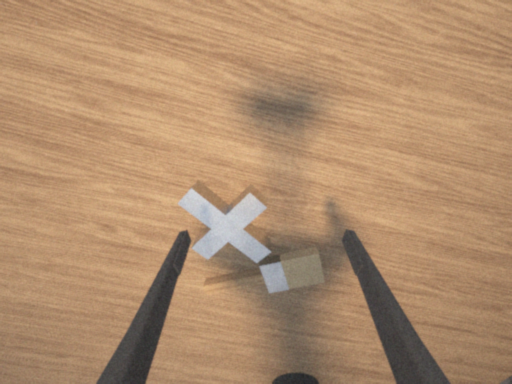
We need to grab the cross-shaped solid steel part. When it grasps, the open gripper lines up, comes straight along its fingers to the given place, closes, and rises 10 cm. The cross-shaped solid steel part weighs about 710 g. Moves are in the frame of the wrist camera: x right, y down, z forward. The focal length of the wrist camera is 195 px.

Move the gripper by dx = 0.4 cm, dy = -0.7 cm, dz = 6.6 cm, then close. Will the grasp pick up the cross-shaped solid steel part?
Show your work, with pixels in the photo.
Open fingertips: [214, 214] and [318, 213]
Their height above the table: 1.1 cm
Way in: a finger hits the cross-shaped solid steel part at [212, 228].
Answer: No

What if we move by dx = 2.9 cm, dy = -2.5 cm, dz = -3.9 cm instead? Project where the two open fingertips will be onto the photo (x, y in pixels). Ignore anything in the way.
[220, 202] and [436, 200]

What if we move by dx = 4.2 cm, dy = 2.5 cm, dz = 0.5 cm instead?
[249, 267] and [398, 268]

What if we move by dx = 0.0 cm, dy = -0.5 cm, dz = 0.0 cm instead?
[189, 227] and [343, 227]

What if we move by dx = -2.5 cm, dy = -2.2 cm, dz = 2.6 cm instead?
[170, 202] and [299, 200]
